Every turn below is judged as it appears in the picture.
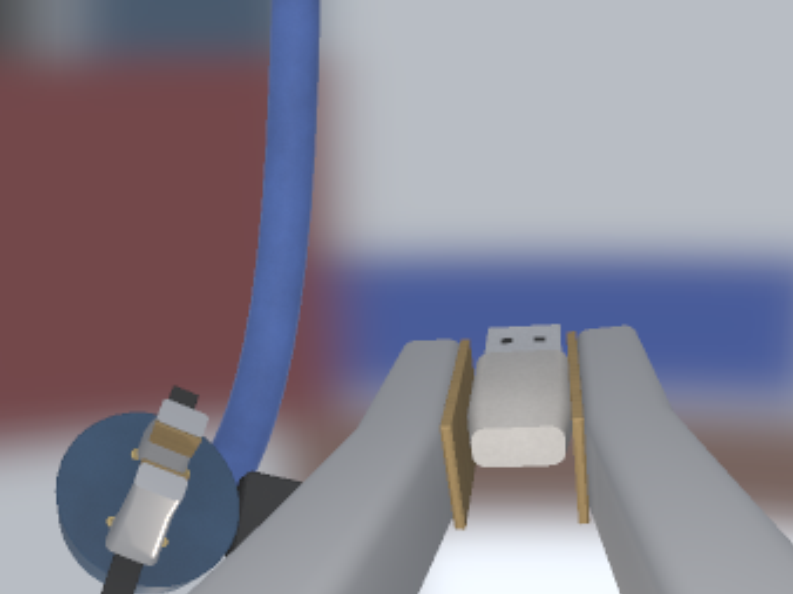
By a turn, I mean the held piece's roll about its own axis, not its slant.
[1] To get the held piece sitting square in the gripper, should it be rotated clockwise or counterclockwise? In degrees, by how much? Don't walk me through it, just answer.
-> Counterclockwise, 1.4 degrees
